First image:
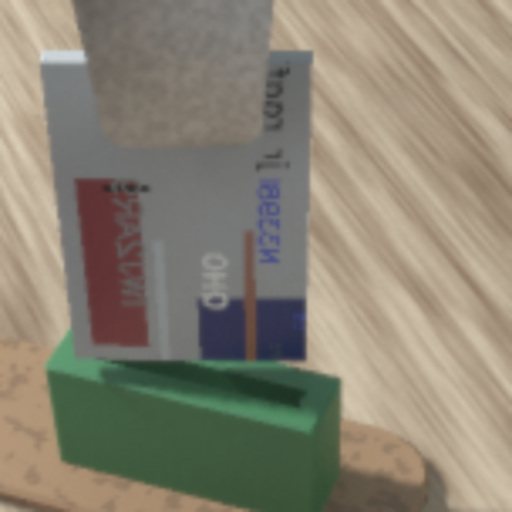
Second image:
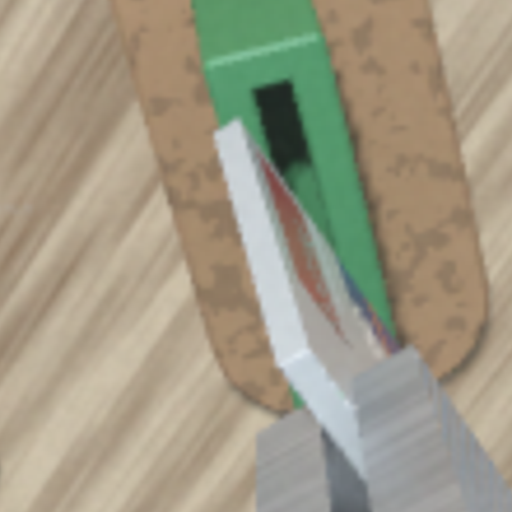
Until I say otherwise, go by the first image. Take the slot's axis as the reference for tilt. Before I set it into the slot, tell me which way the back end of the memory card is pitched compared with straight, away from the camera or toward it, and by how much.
Away from the camera by 2°
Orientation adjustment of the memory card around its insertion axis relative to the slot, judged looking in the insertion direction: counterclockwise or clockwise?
clockwise
